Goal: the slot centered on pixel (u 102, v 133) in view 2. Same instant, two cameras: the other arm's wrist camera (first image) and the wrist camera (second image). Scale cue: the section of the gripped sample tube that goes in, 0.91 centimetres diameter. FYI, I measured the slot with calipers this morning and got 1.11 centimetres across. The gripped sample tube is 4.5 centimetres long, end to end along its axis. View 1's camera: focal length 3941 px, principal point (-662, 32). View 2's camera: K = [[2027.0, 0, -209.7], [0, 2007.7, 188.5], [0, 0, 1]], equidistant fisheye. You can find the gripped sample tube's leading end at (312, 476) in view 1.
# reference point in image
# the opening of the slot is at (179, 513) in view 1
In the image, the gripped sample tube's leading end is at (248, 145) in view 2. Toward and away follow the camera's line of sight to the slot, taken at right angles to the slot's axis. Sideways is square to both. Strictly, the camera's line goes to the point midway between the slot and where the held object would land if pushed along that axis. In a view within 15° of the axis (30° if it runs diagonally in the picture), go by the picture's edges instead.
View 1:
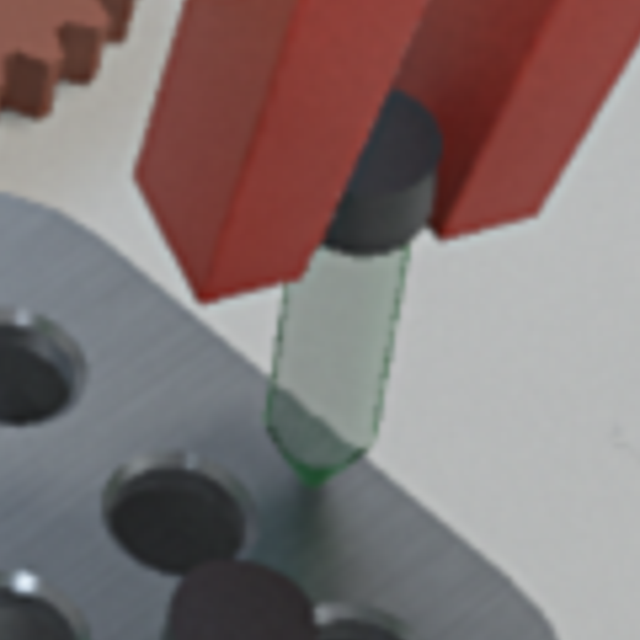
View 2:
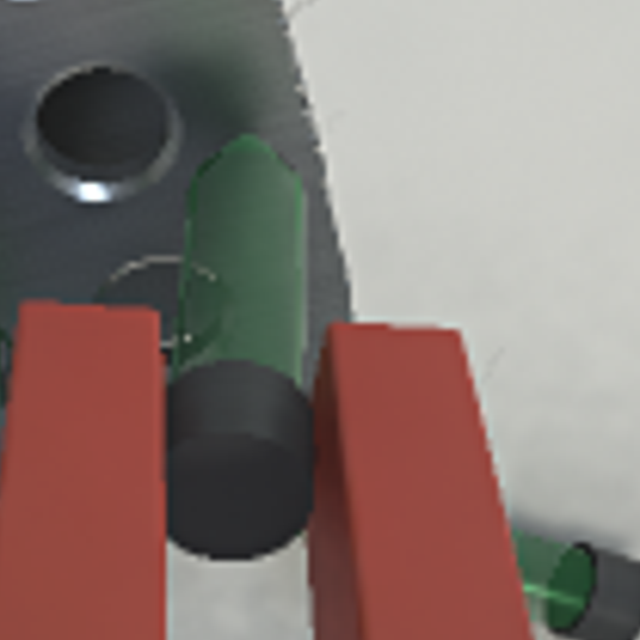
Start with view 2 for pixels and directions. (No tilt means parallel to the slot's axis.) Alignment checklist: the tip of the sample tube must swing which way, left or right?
left
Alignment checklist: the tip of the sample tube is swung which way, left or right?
right
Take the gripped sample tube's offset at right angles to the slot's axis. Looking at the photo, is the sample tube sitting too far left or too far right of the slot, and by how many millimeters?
Too far right, 11.8 mm
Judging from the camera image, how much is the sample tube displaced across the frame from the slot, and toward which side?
11.8 mm toward the right
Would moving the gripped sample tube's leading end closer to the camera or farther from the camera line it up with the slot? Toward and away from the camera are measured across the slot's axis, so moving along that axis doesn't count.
closer
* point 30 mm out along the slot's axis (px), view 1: (239, 285)
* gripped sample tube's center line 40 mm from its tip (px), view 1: (360, 179)
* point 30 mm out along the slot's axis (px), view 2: (108, 348)
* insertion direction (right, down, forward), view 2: [0.12, -0.52, 0.84]
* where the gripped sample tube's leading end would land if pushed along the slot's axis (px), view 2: (247, 144)
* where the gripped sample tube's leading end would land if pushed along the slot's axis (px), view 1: (311, 478)
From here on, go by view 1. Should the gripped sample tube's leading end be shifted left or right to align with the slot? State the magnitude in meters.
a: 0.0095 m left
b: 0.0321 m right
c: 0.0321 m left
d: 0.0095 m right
a
